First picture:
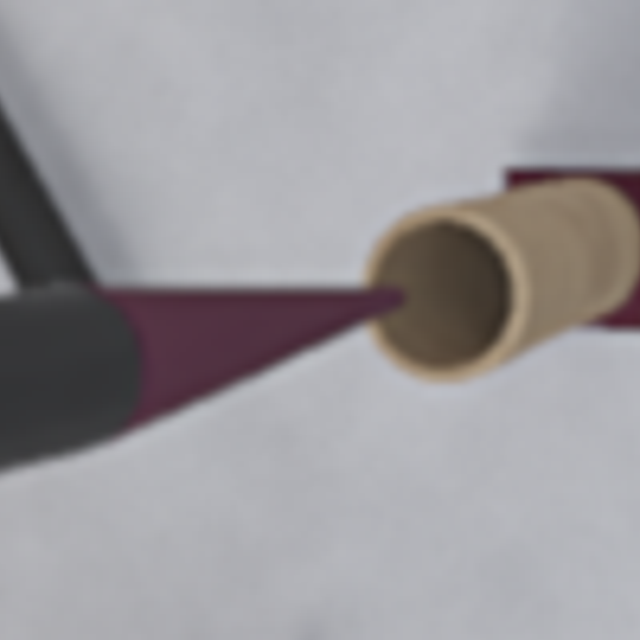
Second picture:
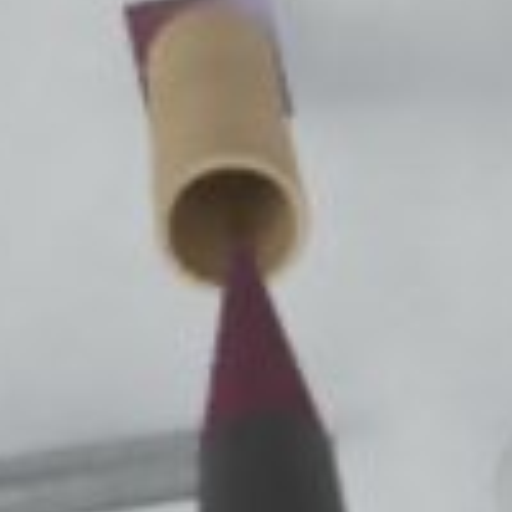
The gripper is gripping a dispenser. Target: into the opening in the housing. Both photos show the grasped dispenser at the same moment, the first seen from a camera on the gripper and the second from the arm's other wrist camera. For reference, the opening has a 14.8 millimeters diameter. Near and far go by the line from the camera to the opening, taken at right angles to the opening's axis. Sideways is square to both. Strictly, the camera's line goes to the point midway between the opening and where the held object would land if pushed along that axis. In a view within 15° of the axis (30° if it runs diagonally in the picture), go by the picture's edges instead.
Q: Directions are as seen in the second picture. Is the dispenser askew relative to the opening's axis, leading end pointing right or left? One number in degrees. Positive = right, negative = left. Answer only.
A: 0
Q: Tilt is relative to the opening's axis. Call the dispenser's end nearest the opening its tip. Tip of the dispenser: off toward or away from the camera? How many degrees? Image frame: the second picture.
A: Away, 5°
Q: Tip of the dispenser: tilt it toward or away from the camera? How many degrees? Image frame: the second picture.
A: Toward, 5°
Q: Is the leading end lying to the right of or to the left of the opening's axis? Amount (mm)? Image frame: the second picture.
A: 0 mm
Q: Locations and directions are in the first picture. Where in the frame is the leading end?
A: (396, 297)
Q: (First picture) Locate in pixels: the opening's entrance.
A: (441, 295)
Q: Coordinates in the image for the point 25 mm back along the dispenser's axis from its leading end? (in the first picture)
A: (260, 329)
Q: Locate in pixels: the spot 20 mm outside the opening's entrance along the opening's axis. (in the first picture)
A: (365, 319)
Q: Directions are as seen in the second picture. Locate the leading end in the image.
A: (239, 245)
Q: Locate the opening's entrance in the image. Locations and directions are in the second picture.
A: (232, 227)
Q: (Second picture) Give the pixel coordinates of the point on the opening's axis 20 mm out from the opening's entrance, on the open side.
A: (243, 311)
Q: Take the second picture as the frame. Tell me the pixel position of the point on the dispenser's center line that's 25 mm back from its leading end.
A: (251, 343)
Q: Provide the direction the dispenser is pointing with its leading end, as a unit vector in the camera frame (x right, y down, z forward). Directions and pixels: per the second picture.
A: [-0.05, -0.23, 0.97]
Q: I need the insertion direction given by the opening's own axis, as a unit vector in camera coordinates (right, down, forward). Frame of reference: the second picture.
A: [-0.07, -0.31, 0.95]
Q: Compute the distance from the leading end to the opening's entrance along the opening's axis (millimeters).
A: 8
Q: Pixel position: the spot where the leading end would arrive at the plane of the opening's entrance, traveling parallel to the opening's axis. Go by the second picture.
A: (234, 213)
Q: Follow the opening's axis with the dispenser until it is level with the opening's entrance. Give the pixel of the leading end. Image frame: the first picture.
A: (426, 287)
